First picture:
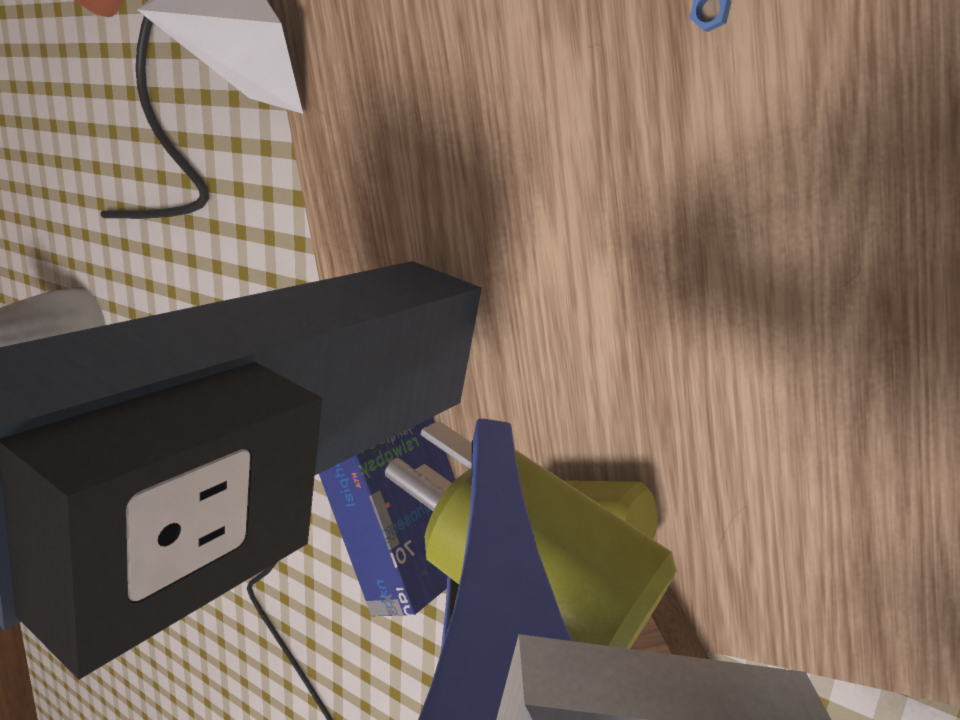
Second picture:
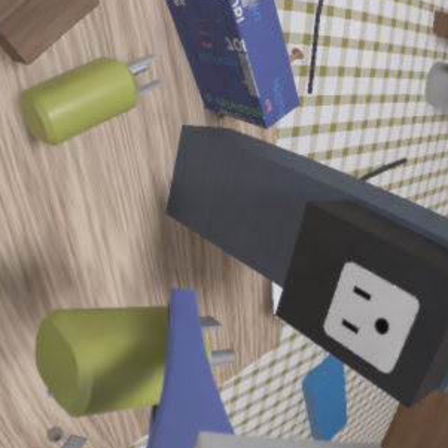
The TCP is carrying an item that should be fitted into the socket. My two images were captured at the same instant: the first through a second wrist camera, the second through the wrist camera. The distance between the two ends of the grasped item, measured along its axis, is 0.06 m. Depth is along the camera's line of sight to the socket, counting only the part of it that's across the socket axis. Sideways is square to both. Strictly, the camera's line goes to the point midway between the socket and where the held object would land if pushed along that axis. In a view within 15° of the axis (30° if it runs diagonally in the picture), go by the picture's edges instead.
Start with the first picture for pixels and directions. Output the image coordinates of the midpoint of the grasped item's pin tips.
(407, 456)

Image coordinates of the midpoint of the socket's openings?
(193, 523)

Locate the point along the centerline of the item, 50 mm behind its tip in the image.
(597, 591)

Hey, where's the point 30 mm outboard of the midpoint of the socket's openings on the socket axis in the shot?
(285, 591)

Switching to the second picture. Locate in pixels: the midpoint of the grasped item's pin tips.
(220, 346)

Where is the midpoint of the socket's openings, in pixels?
(367, 317)

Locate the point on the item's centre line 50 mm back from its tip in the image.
(88, 360)

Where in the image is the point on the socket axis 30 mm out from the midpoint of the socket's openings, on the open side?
(312, 338)

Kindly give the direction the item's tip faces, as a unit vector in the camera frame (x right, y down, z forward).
[0.77, 0.04, 0.63]

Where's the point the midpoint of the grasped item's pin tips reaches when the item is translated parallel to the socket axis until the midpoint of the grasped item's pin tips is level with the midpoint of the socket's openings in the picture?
(285, 326)

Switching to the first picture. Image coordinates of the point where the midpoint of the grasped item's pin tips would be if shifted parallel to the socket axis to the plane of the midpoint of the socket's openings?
(303, 399)

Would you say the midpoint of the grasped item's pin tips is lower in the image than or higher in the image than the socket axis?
Higher

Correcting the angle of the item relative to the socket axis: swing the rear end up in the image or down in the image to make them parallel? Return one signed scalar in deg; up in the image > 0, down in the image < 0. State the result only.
5

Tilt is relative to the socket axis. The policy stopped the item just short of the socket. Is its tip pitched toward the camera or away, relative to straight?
Its tip is pitched toward the camera.

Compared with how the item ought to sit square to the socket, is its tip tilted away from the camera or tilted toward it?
Toward it

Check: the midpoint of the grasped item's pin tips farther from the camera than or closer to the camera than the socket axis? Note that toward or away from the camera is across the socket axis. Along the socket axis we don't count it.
Farther

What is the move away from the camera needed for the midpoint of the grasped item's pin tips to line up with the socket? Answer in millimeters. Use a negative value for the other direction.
-7.0
